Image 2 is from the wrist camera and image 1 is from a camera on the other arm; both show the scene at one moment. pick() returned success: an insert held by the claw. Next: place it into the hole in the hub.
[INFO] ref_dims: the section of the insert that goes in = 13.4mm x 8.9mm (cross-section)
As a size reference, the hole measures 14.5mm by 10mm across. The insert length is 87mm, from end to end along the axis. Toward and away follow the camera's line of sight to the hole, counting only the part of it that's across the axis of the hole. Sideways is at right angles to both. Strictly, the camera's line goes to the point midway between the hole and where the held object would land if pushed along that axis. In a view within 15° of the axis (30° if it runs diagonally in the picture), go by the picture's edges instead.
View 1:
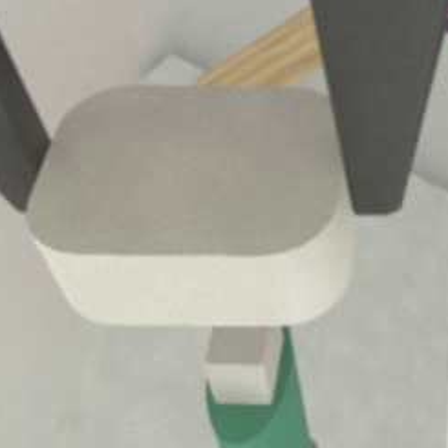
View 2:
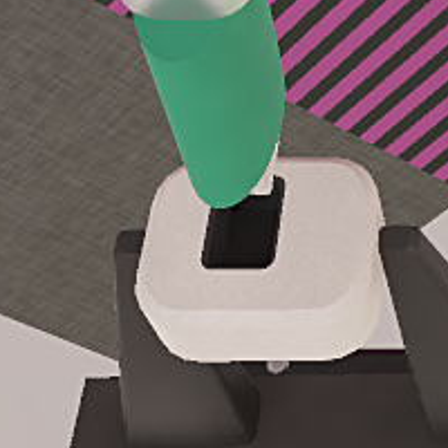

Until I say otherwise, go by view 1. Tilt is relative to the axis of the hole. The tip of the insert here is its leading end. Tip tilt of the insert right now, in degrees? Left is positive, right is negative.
-3°

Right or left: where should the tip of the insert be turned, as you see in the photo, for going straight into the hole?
left

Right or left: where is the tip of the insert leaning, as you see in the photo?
right

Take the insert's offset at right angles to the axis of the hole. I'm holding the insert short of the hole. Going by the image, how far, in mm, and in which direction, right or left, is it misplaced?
4 mm, left

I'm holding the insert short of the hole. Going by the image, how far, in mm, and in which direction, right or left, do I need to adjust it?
4 mm, right
